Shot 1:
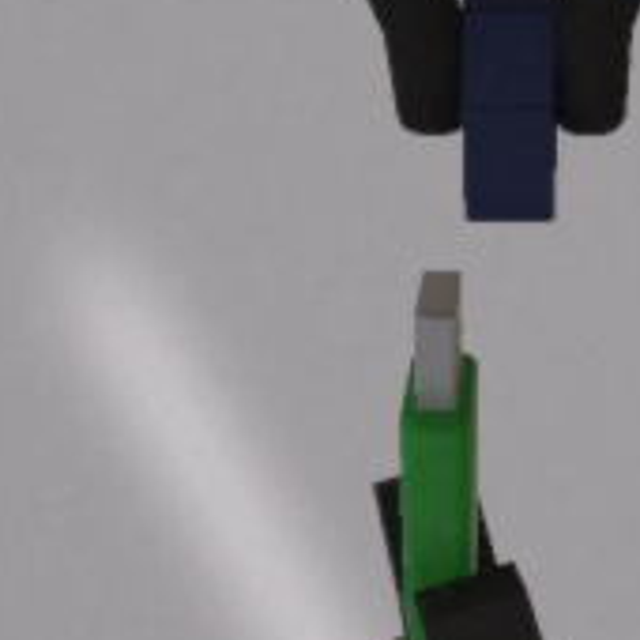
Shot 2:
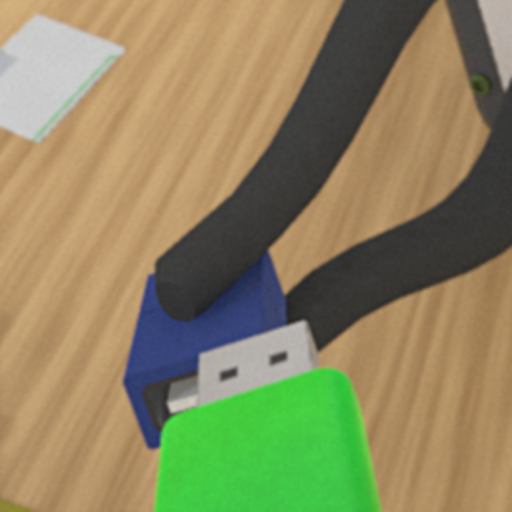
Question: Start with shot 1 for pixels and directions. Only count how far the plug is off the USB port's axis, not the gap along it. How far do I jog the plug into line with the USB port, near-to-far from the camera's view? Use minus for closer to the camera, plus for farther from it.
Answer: +9 mm
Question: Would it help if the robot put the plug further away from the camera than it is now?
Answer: Yes
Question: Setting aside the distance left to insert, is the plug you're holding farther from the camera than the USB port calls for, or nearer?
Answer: Nearer
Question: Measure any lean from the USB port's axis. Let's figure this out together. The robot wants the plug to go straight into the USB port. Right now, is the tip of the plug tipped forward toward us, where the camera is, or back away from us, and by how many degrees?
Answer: Back away from us, 3 degrees.
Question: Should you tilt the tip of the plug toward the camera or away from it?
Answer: toward
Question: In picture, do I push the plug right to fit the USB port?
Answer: Yes
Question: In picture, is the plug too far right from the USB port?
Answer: No
